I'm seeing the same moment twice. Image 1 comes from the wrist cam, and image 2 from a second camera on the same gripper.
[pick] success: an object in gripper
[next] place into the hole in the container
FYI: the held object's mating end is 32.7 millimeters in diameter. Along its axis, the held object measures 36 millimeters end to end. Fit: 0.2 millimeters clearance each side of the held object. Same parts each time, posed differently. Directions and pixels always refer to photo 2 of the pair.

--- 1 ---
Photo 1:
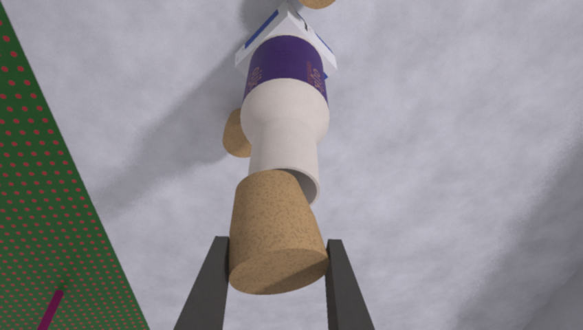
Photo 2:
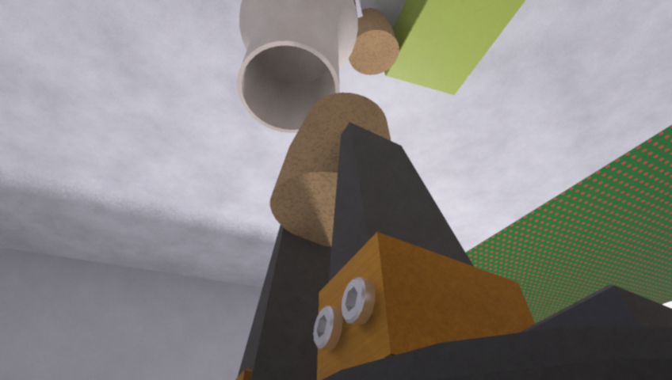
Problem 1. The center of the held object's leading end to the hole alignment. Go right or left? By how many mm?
20.5 mm left

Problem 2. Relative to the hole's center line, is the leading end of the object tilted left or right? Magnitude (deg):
7° right

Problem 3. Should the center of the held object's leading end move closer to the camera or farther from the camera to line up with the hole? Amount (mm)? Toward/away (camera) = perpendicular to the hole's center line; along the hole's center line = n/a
1.8 mm closer
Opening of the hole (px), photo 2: (288, 91)
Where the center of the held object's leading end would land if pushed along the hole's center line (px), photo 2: (345, 99)
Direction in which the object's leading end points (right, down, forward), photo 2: [0.13, -0.77, 0.63]
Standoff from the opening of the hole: 16.4 mm

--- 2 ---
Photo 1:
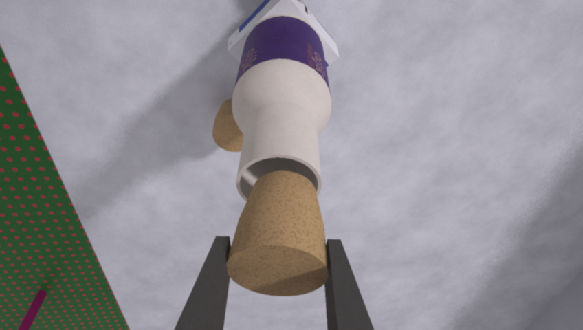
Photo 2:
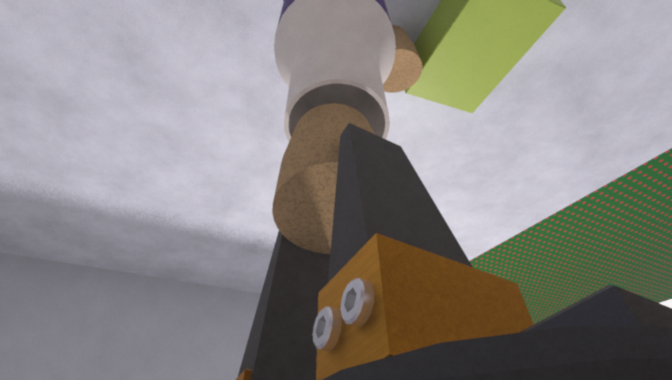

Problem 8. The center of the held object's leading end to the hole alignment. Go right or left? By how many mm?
1.4 mm right

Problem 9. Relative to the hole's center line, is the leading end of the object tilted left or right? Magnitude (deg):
1° left

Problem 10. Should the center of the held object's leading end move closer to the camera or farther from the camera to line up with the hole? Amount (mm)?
1.9 mm closer
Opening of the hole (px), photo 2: (336, 127)
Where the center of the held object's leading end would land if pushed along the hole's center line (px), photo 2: (332, 131)
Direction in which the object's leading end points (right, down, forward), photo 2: [-0.03, -0.65, 0.76]
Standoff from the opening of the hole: 3.5 mm
